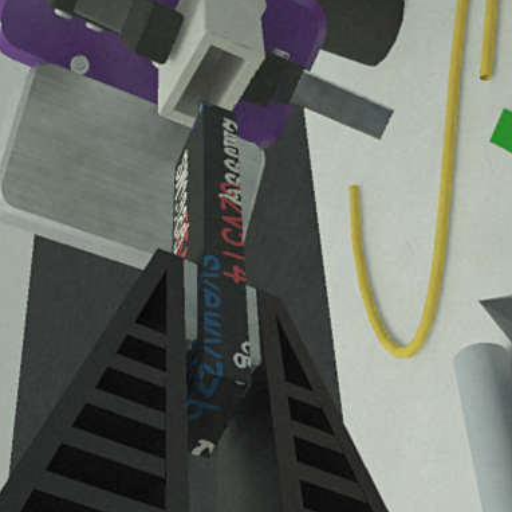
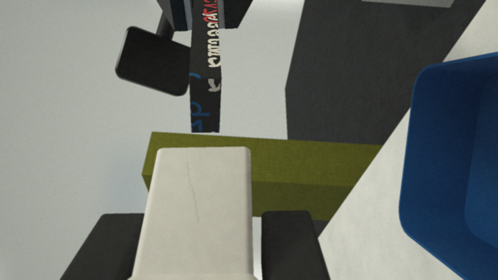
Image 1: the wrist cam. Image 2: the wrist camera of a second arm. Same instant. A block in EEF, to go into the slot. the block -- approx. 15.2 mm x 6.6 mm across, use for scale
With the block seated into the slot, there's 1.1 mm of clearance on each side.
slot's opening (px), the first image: [210, 85]
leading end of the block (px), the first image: [204, 139]
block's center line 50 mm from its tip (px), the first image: [205, 298]
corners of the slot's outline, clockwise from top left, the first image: [210, 44], [249, 61], [210, 124], [172, 109]
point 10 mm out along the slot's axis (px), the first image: [211, 114]
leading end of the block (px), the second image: [205, 107]
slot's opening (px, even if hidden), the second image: [210, 186]
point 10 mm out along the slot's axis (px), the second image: [213, 143]
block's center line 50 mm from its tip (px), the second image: [204, 15]
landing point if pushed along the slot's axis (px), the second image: [197, 189]
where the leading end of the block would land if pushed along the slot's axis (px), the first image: [202, 77]

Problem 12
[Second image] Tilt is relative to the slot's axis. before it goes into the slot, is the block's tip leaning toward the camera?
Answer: yes

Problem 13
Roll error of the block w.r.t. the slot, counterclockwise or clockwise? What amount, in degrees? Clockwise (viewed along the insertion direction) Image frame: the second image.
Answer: counterclockwise, 6°

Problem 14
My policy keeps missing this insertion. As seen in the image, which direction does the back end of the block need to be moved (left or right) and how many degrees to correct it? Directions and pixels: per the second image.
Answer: Right, 4 degrees

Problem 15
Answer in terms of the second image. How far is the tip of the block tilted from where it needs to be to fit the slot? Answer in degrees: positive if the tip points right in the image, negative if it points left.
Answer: +4°

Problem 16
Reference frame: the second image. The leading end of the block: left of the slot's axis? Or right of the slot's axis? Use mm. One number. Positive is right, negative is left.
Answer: -2.2

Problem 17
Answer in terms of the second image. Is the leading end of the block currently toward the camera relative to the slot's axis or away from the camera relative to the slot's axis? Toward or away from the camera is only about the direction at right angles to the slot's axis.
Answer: away

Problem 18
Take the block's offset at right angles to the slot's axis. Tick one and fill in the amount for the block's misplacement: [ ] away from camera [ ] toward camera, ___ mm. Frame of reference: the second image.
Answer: Away from camera, 1.4 mm

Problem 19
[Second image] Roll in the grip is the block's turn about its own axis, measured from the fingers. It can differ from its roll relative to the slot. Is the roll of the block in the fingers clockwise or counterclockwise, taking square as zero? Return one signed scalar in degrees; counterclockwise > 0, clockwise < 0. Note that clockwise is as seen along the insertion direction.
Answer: +6
